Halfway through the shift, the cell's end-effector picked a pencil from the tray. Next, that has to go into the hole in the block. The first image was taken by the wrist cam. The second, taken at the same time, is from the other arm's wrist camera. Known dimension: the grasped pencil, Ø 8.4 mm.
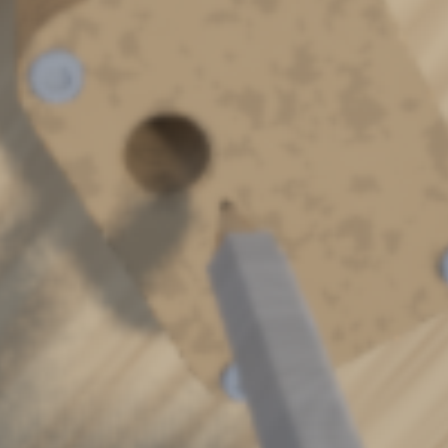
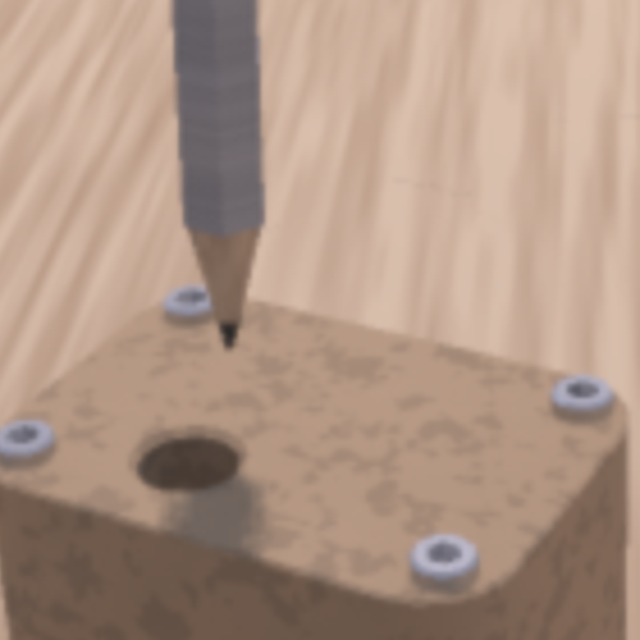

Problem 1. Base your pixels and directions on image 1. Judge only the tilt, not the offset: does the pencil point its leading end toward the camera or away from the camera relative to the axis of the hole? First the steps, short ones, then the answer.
Leading end at (224, 202)
30 mm back along its center line: (279, 354)
If it were straight, that would be at (270, 347)
The difference has a component of 9.4 px away from the camera
At about 9.71 px/mm, that's 9.4 / 9.71 = 1.0 mm
Its tail end leans asin(1.0 / 30) = 2° that way, so its leading end points toward the camera
So: Toward

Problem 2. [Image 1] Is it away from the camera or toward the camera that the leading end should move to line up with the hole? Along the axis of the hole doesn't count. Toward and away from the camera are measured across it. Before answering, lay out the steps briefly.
Image 1: leading end at (224, 202), hole at (167, 157)
Image 2: leading end at (229, 348), hole at (187, 458)
Let g be the gap along the axis, d the offset away from image 1's camera, and s the offset to the right in image 1
s ≈ 4.6 mm
In image 1 it looks 6.1 mm out along the axis: 0.4 g + 0.92 d - 0.03 s = 6.1
In image 2 it looks 9.7 mm out along the axis: 0.84 g - 0.41 d + 0.35 s = 9.7
Solving: g = 10.7 mm, d = 2.1 mm
So: Toward

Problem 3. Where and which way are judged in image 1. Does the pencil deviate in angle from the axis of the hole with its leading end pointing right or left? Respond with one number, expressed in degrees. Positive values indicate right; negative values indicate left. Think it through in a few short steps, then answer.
Leading end at (224, 202)
30 mm back along its center line: (279, 354)
If it were straight, that would be at (270, 347)
The difference has a component of 7.4 px right
At about 11.47 px/mm, that's 7.4 / 11.47 = 0.6 mm
Its tail end leans asin(0.6 / 30) = 1° that way, so its leading end points left
So: -1

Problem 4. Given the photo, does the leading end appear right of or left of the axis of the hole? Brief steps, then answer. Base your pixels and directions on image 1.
Leading end at (224, 202), hole at (167, 157)
Gap along the axis ≈ 10.7 mm
Pushed straight in, it lands at (211, 162)
Its miss has a component of 40.9 px right
Scale that way ≈ 8.91 px/mm
Offset = 40.9 / 8.91 = 4.6 mm
So: Right
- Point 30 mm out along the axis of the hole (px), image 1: (199, 283)
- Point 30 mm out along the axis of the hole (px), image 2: (159, 172)
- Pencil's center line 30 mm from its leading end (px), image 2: (217, 49)
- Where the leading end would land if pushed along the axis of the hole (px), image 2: (237, 445)
